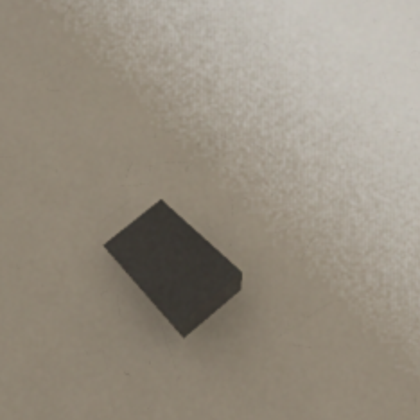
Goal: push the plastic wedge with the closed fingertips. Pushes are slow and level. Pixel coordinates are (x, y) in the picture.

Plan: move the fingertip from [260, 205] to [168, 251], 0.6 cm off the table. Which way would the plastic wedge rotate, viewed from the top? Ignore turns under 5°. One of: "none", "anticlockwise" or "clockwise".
anticlockwise
